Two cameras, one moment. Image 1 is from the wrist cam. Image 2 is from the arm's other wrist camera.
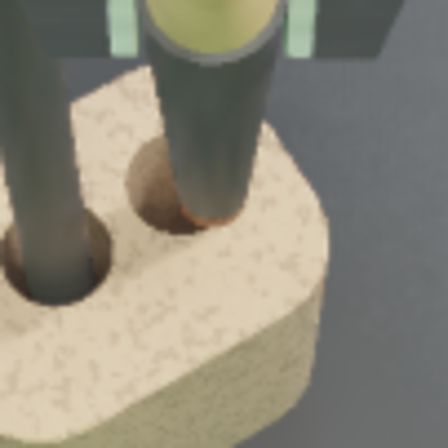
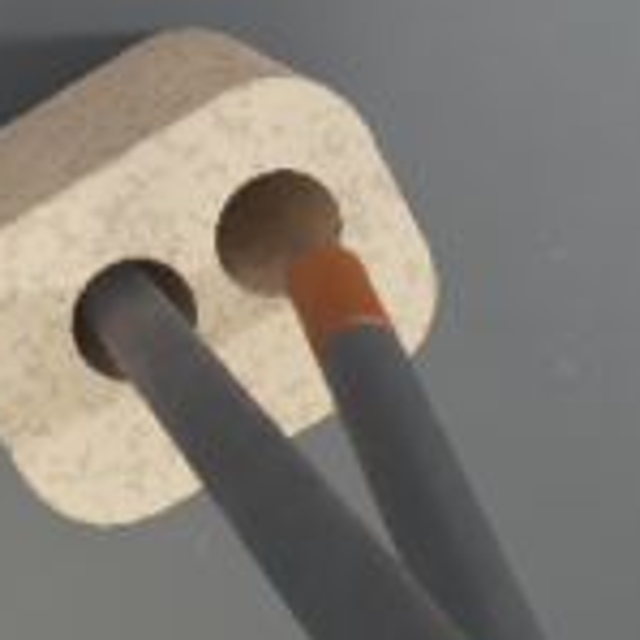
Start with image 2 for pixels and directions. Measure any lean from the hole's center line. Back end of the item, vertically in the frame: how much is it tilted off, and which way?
17°, down

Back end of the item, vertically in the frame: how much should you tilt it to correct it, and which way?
17°, up

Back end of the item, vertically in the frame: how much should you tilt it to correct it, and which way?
17°, up

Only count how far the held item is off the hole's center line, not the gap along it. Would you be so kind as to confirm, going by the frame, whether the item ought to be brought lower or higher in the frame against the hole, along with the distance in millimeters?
Higher, 3 mm

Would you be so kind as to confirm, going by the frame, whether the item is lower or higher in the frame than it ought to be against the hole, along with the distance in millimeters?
Lower, 3 mm

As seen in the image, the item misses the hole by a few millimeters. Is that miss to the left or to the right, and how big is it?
To the right, 3 mm
